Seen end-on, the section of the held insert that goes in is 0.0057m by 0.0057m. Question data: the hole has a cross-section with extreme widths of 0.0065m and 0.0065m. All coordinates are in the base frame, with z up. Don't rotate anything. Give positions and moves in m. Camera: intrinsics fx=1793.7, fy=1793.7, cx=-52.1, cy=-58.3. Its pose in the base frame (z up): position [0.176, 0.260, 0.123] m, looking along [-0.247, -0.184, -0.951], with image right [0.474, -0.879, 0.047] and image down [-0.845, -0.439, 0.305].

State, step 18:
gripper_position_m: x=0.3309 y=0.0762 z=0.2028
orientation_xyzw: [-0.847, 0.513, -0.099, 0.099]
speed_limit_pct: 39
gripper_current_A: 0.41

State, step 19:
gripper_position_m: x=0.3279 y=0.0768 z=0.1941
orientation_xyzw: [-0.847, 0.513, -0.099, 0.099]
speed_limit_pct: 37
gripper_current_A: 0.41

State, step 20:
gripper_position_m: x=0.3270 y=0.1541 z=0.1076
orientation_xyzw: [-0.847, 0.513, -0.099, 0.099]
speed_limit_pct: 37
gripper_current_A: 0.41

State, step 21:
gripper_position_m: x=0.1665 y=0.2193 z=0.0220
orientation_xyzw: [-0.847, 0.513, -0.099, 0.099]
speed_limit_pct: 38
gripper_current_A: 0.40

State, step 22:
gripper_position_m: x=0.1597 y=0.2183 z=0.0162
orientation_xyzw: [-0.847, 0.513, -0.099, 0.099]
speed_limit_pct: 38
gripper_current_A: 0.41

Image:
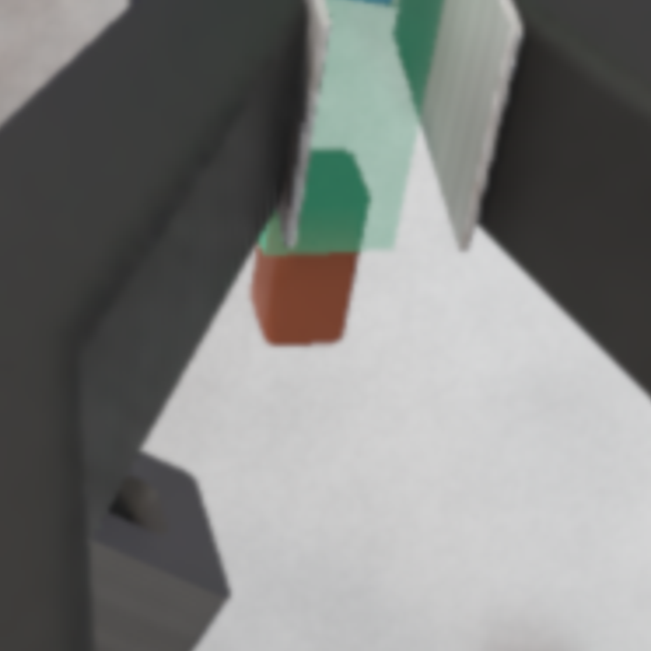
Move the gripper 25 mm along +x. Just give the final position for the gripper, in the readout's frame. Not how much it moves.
x=0.1847 y=0.2183 z=0.0162

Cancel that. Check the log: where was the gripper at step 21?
x=0.1665 y=0.2193 z=0.0220

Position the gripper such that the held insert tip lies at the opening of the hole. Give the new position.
x=0.1408 y=0.2206 z=0.0139
